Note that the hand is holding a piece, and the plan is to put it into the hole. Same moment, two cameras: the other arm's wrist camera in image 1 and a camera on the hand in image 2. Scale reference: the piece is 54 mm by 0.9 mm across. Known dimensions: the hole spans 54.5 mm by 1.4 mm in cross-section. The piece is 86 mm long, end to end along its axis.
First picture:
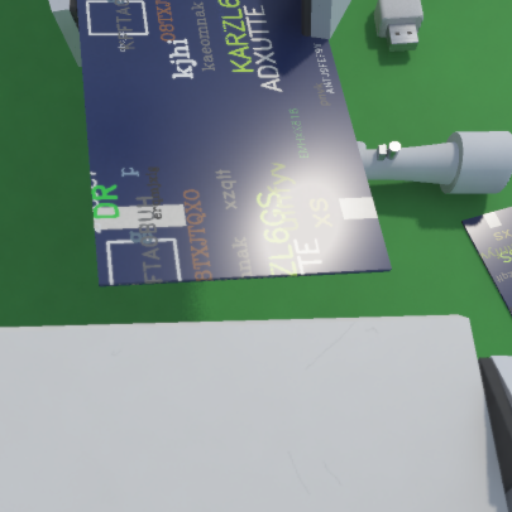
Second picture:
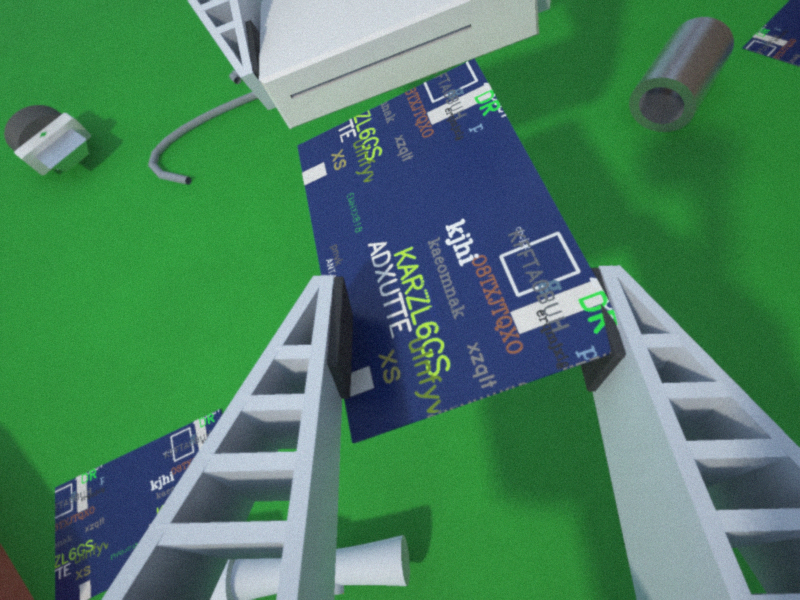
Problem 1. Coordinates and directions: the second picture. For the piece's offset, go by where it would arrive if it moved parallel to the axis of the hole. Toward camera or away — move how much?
4.6 mm toward the camera.
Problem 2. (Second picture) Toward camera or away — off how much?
4.6 mm away from the camera.
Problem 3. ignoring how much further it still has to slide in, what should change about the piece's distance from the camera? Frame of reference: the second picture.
make it closer
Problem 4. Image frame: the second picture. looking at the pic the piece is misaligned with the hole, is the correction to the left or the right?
to the right
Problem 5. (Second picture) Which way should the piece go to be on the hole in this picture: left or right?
right
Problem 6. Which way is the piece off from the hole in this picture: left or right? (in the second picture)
left
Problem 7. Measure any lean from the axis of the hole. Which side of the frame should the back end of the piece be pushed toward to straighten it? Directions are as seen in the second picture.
Left
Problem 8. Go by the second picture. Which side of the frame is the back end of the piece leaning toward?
Right
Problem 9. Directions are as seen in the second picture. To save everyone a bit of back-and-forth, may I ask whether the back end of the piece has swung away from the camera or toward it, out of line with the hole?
Away
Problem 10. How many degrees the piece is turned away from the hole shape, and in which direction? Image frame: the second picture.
3.8° counterclockwise
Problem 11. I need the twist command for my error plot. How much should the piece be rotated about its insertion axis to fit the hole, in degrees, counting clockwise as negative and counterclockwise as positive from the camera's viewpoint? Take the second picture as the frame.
-3.8°
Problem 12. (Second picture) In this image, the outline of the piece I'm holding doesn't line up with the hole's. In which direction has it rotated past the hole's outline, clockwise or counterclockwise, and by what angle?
Counterclockwise, 3.8°.
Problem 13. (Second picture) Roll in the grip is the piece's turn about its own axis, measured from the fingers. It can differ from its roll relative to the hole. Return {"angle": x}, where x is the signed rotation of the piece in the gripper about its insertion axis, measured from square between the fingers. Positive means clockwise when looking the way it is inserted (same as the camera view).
{"angle": -18.3}
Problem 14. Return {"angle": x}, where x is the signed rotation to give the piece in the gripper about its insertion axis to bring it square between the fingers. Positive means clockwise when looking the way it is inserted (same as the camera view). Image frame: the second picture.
{"angle": 18.3}
